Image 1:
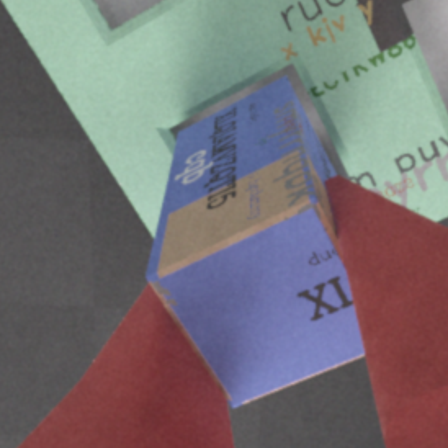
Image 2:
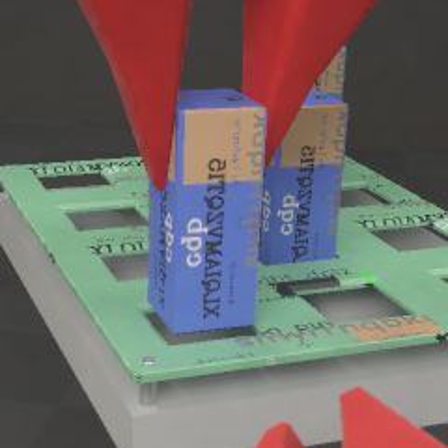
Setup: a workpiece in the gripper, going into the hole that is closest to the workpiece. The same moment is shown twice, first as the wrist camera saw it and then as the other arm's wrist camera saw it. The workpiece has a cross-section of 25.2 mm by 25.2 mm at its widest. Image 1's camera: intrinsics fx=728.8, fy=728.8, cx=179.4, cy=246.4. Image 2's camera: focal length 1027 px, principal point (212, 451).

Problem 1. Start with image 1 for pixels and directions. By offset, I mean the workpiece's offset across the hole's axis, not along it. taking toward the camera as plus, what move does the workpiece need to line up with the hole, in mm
-1 mm
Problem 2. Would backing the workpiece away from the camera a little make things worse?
No
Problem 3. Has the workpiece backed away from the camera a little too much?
No
